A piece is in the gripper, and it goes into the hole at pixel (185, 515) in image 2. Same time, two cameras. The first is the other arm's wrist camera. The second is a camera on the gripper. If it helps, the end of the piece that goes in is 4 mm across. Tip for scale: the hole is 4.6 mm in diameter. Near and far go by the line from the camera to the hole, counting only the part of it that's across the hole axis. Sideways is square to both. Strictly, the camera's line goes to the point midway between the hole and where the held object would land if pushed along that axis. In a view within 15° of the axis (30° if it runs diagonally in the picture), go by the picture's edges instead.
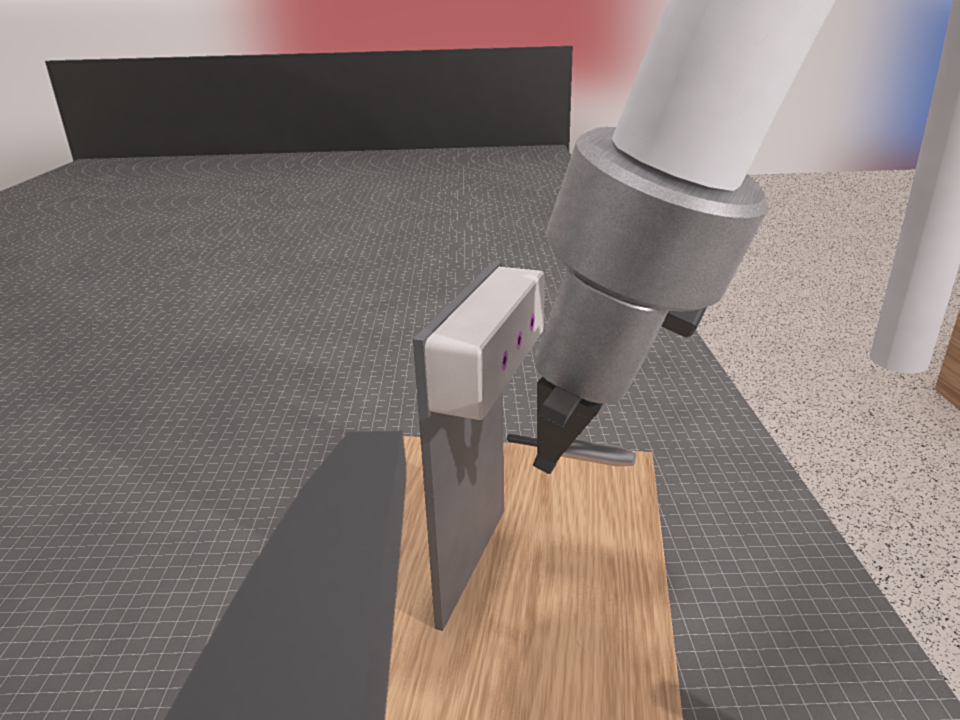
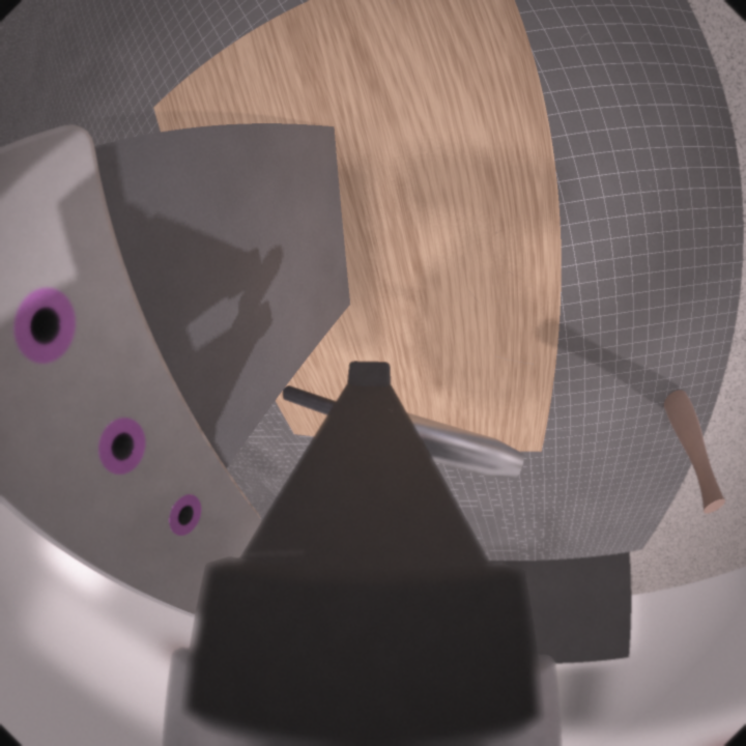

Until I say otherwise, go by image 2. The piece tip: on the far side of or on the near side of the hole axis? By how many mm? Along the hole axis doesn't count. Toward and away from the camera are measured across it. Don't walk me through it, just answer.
far side, 20 mm
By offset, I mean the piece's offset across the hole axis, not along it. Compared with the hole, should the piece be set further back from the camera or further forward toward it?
Further forward
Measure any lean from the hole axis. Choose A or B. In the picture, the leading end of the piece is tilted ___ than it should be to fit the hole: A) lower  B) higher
B
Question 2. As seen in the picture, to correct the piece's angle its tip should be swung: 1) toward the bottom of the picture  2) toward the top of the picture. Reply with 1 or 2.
1
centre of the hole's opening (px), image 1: (504, 360)
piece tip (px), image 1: (507, 437)
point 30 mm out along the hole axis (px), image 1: (570, 370)
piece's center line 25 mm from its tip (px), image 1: (558, 446)
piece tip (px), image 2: (285, 392)
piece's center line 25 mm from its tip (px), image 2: (376, 422)
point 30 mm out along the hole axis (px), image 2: (322, 580)
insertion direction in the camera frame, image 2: [-0.95, -0.16, 0.27]
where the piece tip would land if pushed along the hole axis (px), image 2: (279, 390)
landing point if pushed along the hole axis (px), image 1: (504, 437)
